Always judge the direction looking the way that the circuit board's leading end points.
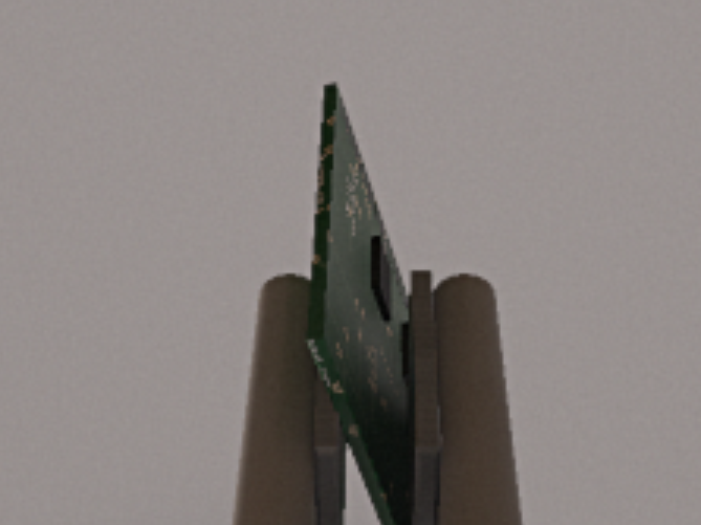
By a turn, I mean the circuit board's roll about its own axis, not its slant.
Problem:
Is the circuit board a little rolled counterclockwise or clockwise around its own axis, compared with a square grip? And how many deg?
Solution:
counterclockwise, 15°

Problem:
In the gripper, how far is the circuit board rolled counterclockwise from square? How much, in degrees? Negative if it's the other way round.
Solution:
+15
